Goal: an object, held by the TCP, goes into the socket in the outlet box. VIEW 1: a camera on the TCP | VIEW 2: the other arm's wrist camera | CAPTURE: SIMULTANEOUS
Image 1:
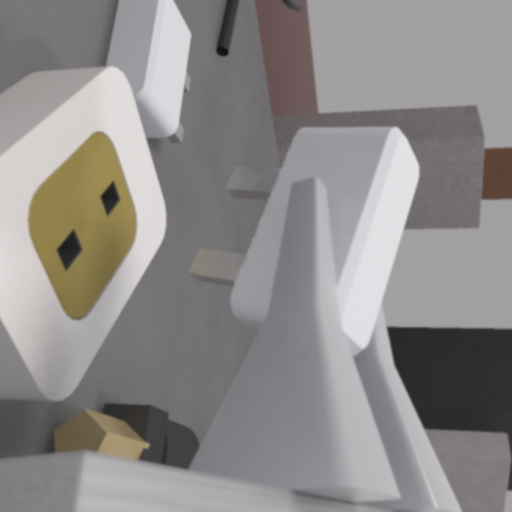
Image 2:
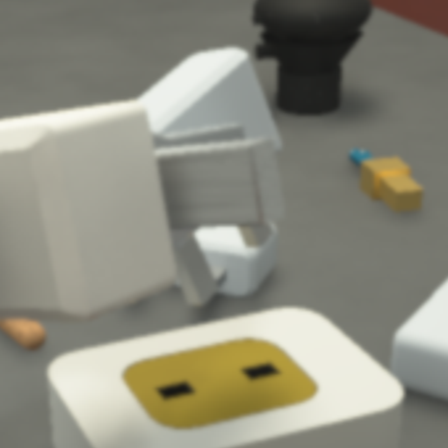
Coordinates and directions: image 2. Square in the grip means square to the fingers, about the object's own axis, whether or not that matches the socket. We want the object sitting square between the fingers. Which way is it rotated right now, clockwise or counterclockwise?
Right now it's rotated clockwise, by 3.3°.
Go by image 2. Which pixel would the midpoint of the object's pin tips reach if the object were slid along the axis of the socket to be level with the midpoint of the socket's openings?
(231, 382)
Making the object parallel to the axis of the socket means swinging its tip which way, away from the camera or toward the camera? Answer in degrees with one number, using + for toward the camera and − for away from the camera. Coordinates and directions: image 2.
2.7
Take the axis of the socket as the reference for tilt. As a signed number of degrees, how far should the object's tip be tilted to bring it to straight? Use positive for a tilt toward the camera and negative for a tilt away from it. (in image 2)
+2.7°
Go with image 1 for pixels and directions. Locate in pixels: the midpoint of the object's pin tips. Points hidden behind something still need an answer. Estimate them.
(215, 222)
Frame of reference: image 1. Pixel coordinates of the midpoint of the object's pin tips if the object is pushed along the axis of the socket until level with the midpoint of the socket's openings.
(98, 224)
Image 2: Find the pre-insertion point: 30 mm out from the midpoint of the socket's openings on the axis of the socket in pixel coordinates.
(219, 265)
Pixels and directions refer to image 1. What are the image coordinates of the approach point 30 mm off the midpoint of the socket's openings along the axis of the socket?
(213, 220)
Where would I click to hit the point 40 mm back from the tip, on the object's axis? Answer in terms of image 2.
(164, 110)
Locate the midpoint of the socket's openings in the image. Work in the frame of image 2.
(218, 380)
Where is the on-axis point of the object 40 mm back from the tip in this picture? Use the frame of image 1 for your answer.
(372, 238)
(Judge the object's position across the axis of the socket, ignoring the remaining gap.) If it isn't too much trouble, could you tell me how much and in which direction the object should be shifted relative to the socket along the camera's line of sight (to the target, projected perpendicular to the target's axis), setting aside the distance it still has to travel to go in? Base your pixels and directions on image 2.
0.8 mm away from the camera
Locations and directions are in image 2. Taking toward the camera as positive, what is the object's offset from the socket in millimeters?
0.8 mm
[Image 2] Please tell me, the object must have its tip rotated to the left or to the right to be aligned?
To the left.
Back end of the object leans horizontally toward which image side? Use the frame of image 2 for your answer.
Left
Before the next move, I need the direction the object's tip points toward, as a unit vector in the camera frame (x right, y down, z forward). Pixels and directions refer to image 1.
[-0.85, -0.10, 0.52]
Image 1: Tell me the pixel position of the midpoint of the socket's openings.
(91, 222)
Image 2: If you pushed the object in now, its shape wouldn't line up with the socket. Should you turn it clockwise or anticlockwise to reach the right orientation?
Turn it clockwise.
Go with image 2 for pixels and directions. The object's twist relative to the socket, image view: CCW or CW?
CCW
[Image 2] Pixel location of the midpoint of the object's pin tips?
(233, 269)
